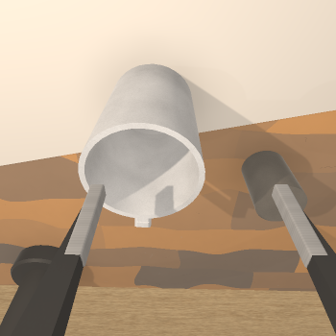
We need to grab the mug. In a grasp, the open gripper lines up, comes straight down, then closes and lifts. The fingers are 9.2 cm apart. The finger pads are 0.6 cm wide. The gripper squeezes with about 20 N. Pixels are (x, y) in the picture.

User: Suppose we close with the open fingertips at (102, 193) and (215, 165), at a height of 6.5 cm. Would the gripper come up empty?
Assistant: No.
